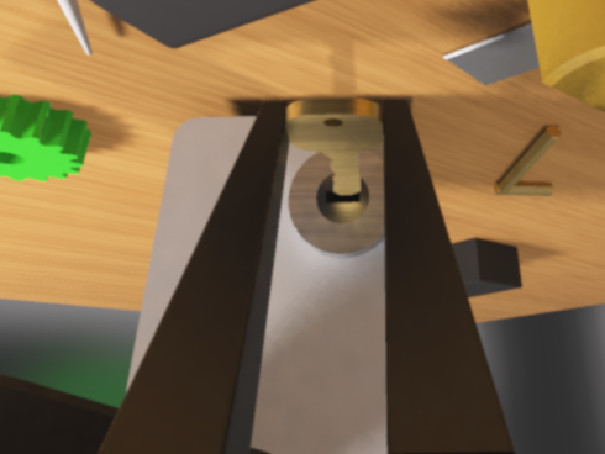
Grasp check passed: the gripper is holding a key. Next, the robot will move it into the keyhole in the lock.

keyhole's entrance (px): (342, 196)
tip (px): (345, 190)
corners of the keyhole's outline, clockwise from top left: (326, 191), (359, 190), (359, 202), (325, 203)
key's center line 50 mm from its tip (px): (333, 111)
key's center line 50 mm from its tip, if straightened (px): (330, 111)
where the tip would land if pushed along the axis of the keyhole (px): (346, 193)
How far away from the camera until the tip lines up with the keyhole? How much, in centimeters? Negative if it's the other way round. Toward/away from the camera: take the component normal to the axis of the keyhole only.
-0.08
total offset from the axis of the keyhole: 0.13 cm
